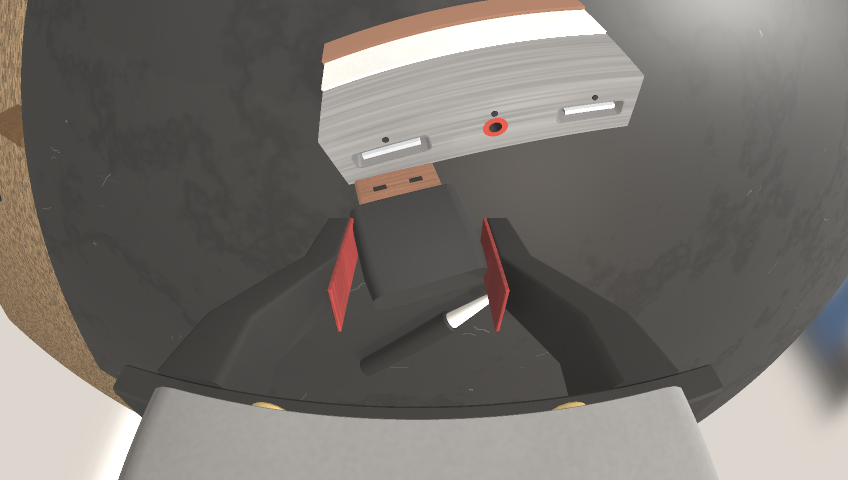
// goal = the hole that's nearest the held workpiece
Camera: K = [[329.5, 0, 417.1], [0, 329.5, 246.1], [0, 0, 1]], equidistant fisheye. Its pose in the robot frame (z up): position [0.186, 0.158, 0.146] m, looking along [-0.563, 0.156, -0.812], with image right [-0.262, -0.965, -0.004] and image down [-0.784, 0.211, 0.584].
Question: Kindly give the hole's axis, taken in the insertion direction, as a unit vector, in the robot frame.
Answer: [0.49, 0.00, -0.87]
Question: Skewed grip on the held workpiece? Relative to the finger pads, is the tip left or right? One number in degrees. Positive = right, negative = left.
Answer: -16
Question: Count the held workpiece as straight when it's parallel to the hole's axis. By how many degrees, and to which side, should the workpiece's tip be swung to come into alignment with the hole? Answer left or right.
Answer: 9 degrees, right
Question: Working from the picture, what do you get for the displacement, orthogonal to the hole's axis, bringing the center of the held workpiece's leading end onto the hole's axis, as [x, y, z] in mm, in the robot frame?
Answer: [0.0, 0.0, 0.0]
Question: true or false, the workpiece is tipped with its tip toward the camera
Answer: false
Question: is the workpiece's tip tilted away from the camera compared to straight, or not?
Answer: yes
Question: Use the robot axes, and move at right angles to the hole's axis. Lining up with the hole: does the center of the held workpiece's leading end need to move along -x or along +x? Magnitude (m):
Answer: 0.0000 m
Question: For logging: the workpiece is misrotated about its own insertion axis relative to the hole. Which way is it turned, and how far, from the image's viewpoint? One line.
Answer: clockwise 13 degrees
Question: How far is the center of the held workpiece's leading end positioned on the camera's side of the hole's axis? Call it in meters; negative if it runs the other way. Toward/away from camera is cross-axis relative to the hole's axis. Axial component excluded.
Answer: 0.0000
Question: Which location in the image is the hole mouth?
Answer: [391, 152]
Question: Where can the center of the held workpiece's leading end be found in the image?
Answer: [394, 176]
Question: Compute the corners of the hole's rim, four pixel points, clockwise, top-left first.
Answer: [351, 156], [427, 135], [431, 148], [359, 168]
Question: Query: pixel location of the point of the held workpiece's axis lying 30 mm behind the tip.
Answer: [425, 270]
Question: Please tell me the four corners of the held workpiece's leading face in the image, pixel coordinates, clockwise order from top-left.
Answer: [353, 180], [432, 161], [432, 174], [356, 192]
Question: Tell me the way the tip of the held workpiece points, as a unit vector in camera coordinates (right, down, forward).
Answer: [-0.28, -0.85, 0.45]
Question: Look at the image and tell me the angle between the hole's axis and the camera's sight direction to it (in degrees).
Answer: 48°
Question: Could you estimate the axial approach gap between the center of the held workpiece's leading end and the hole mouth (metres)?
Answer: 0.0097 m
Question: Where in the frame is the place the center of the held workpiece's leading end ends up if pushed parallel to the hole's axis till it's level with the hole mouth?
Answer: [391, 151]
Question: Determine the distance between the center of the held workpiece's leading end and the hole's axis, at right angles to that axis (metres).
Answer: 0.0000 m
